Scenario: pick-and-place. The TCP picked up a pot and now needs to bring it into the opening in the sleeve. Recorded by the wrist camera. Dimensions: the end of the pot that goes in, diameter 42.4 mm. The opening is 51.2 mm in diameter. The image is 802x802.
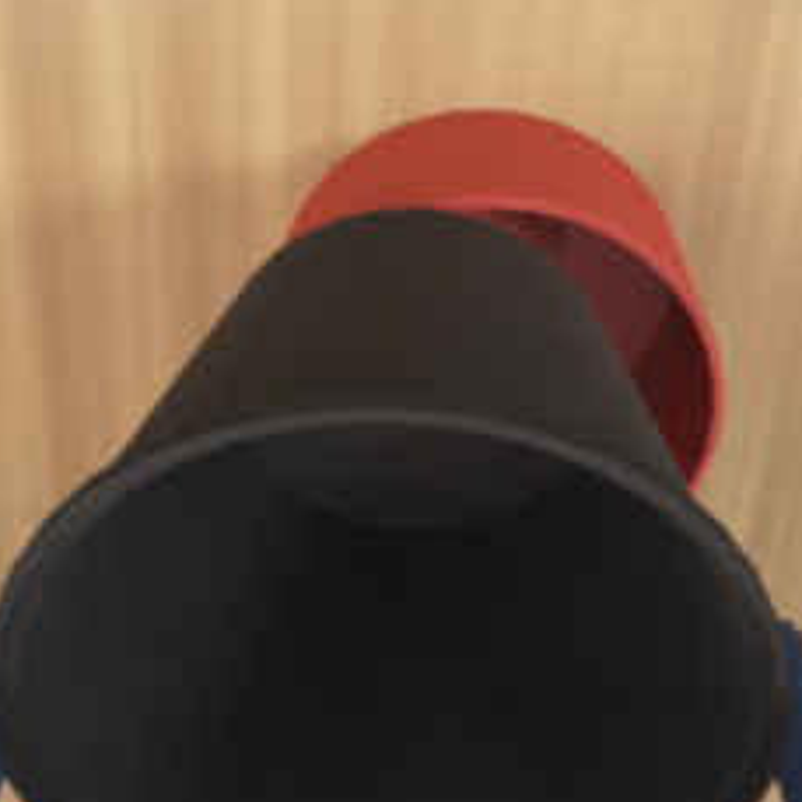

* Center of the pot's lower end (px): (413, 382)
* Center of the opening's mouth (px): (488, 418)
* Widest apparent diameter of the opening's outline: 455 px
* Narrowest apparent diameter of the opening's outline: 386 px
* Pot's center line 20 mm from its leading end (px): (405, 499)
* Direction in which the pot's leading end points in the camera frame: [-0.01, -0.54, 0.84]
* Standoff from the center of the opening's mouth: 1.8 mm
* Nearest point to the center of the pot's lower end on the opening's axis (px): (488, 427)
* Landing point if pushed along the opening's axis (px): (413, 374)
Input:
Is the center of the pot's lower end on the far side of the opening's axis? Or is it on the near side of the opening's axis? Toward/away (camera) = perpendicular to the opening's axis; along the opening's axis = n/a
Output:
Near side
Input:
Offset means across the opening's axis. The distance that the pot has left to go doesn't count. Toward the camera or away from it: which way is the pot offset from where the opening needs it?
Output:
Toward
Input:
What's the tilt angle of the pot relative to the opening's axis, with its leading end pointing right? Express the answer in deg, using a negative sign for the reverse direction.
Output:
+1
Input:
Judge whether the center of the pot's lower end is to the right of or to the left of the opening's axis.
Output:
Left
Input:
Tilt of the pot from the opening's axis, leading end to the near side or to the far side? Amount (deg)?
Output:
4° to the near side
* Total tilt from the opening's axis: 4°
